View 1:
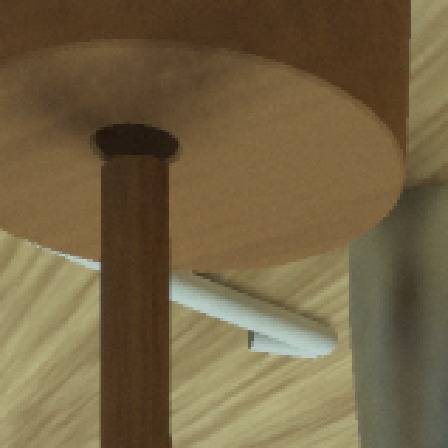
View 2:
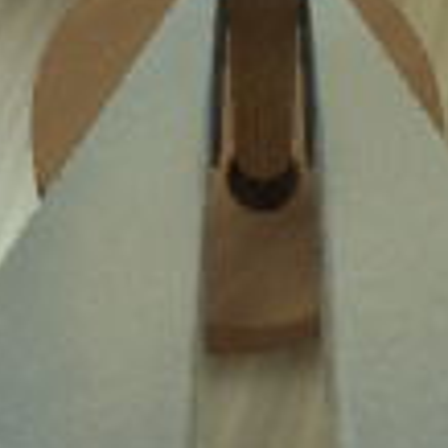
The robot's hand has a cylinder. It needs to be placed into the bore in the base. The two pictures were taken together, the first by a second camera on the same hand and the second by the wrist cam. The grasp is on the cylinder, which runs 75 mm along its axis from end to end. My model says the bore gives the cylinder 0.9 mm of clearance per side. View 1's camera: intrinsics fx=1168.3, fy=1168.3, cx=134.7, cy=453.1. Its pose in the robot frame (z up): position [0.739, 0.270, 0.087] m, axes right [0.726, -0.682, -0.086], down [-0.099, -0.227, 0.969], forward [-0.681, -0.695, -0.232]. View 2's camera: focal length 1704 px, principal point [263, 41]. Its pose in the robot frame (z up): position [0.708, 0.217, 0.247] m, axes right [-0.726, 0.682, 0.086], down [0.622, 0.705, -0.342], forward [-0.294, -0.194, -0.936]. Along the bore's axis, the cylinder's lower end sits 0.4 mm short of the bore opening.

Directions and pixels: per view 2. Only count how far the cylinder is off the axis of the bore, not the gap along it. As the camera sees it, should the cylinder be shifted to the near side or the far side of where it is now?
the near side
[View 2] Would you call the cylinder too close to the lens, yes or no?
No
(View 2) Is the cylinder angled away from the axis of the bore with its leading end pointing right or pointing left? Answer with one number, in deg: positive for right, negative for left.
+5
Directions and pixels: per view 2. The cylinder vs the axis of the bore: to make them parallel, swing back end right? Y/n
yes
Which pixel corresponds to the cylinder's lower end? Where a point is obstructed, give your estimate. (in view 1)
[135, 163]
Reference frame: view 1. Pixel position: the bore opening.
[136, 147]
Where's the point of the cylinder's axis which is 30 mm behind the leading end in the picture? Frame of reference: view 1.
[135, 410]
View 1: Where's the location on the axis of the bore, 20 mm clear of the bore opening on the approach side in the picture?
[120, 310]
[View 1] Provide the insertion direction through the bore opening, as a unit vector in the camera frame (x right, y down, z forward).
[0.09, -0.97, 0.23]
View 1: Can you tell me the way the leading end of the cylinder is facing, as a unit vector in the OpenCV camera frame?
[0.00, -0.97, 0.23]
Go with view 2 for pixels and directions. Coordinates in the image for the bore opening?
[262, 176]
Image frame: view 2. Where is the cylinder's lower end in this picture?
[263, 153]
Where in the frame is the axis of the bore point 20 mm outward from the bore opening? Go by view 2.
[275, 133]
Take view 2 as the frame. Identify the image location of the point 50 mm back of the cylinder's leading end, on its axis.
[263, 21]
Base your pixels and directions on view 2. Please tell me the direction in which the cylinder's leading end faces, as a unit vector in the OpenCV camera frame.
[0.00, 0.35, 0.94]
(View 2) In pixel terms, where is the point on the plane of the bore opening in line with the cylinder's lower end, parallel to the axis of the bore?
[262, 153]
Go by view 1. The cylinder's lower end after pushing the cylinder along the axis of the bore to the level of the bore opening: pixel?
[135, 160]
